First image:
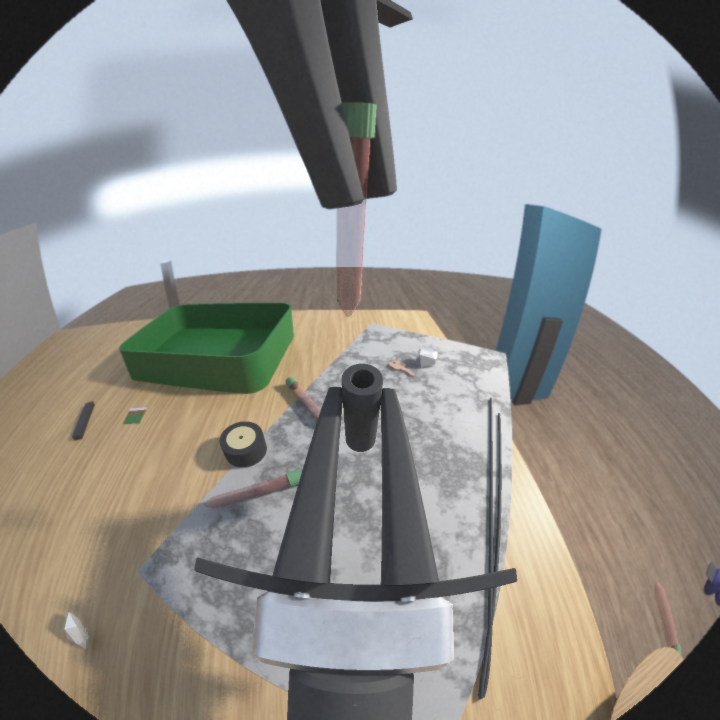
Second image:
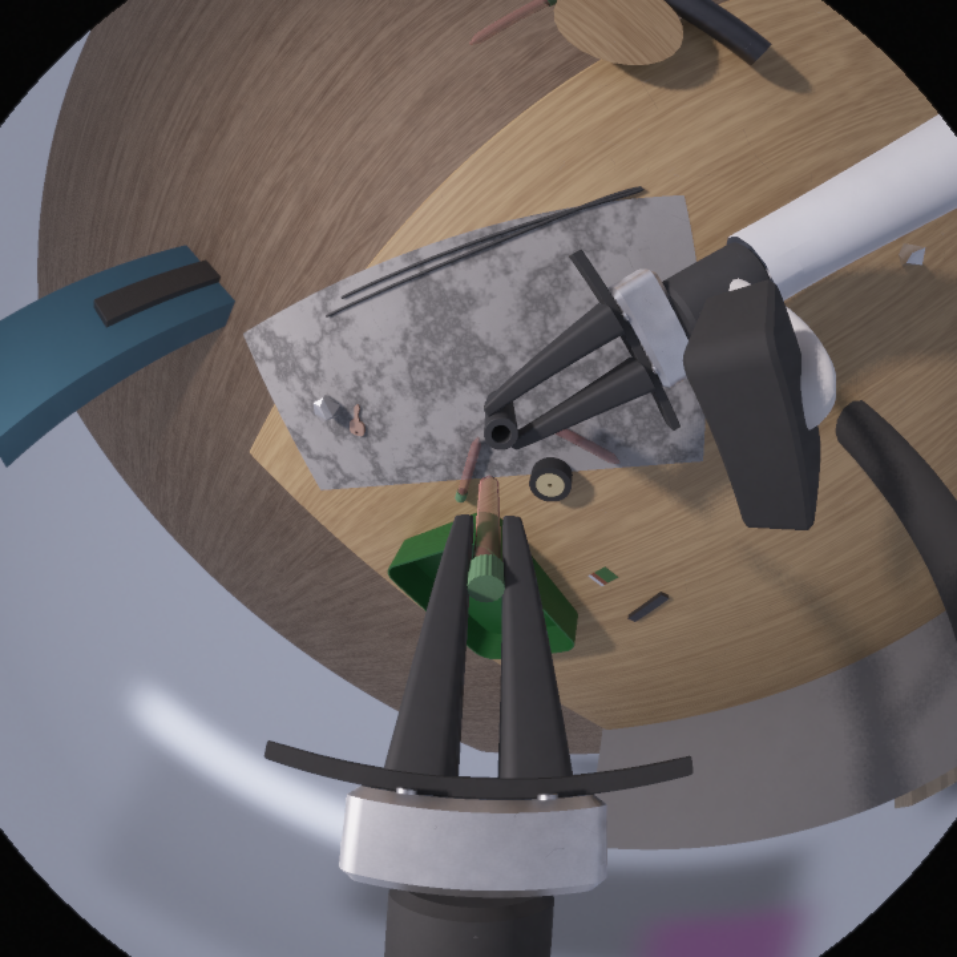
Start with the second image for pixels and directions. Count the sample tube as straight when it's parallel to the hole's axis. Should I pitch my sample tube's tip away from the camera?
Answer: No.
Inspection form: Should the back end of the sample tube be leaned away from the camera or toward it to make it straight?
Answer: The back end should be leaned 3° away from the camera.
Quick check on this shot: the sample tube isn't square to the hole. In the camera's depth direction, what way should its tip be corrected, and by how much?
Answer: Toward the camera, 3°
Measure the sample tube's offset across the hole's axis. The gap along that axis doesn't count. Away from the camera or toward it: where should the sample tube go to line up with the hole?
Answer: Toward it
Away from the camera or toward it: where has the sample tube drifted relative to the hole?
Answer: Away from it
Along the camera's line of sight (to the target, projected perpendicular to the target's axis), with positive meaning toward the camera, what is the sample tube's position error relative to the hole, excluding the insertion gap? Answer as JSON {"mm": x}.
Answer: {"mm": -12.7}
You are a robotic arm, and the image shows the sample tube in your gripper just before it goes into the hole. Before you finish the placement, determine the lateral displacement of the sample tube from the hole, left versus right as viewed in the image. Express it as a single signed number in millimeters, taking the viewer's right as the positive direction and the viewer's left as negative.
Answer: -6.4 mm
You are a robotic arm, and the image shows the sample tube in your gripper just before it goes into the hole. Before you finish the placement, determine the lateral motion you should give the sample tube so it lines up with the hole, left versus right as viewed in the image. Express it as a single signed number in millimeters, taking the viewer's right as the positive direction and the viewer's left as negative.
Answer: +6.4 mm
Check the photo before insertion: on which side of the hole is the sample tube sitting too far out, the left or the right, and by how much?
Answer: The left, 6.4 mm
